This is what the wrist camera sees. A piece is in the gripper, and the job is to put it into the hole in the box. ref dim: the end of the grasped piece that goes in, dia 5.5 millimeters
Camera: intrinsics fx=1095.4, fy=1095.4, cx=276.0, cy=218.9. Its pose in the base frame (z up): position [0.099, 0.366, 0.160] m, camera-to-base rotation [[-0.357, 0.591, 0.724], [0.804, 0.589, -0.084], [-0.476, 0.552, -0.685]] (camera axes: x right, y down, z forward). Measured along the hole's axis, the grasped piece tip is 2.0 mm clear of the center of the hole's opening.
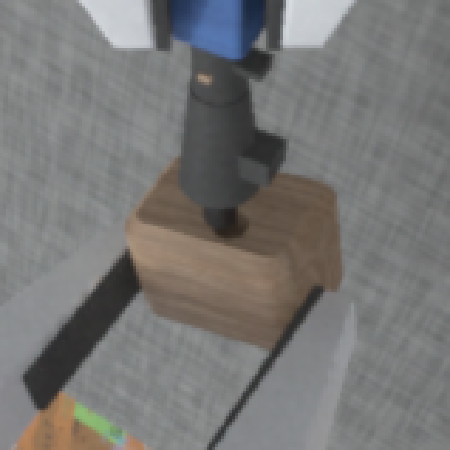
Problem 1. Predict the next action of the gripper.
Tilt the piece's back end 7.2° left and 6.5° farther from the camera, pivoting on its leading end. Shift the piece 1 mm right. Then guide it straight in.

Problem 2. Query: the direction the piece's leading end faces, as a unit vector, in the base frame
[0.95, 0.29, -0.15]

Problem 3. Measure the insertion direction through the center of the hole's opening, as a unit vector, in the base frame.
[0.88, 0.45, -0.14]

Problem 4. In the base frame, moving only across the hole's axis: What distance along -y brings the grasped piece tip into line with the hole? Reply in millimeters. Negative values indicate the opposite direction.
-1
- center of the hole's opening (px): (230,225)
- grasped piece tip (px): (220,216)
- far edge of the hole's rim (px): (228,212)
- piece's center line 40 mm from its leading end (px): (218,13)
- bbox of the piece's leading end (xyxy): [202, 203, 238, 230]
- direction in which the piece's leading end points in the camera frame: [-0.03, 0.65, 0.76]
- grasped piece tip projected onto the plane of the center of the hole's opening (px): (222,225)
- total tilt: 9.7°
